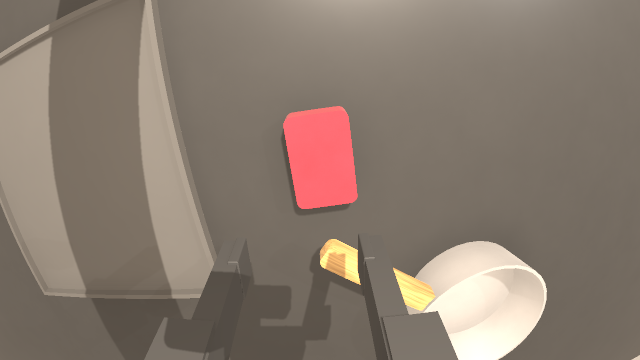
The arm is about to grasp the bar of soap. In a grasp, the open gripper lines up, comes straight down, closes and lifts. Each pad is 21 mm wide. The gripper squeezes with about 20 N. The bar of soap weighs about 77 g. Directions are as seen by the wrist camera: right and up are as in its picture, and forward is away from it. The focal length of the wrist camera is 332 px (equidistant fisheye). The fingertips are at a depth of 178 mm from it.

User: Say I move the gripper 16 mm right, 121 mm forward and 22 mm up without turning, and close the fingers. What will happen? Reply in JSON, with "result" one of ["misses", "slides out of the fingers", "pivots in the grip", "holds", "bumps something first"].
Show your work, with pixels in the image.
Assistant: Open fingertips: [294, 202] and [360, 199]
Their height above the table: 7 mm
Way in: clear.
The fingers overlap it by 17 mm from their tips.
Width at the pads: 51 mm
Once gripped, the pads press on it about 5° from head-on.
Weight: about 77 g
Center of mass: [321, 157], 38 mm horizontally from the middle of where it's gripped
The pads can hold that.
Answer: {"result": "holds"}

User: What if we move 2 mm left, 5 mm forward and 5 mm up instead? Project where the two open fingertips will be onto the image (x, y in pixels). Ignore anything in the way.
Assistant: [248, 244] and [353, 240]

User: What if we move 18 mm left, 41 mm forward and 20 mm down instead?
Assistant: [237, 269] and [323, 268]

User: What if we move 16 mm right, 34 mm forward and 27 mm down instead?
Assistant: [285, 283] and [375, 279]

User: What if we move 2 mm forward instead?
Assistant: [250, 254] and [357, 250]

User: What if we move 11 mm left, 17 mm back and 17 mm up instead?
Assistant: [221, 229] and [340, 225]

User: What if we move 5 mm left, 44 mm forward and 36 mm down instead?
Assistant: [256, 290] and [342, 288]

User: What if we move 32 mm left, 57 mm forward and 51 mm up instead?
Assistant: [222, 167] and [304, 163]

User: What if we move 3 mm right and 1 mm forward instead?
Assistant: [254, 255] and [361, 251]
